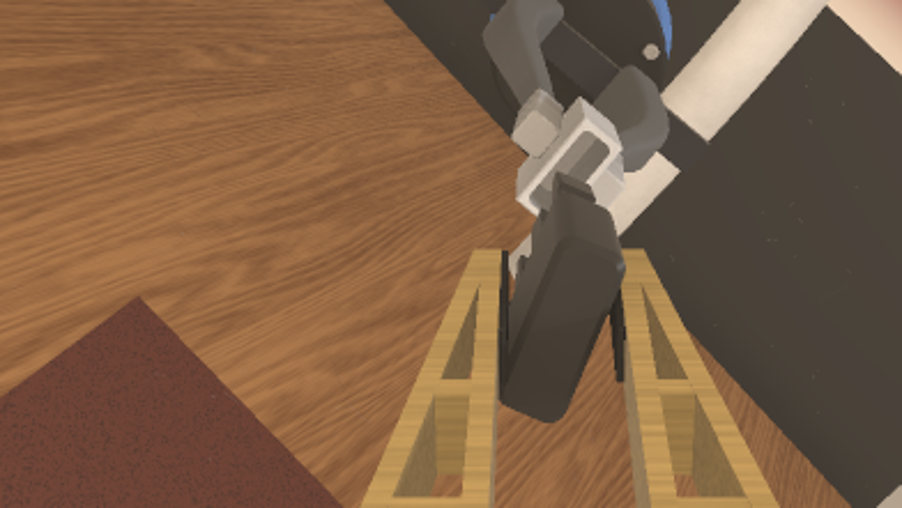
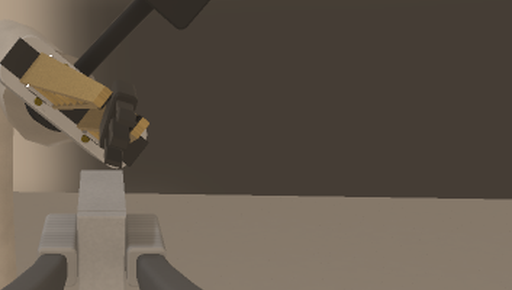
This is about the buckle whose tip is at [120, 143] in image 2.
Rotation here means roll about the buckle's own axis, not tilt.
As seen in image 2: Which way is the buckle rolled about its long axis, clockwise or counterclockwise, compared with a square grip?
Counterclockwise
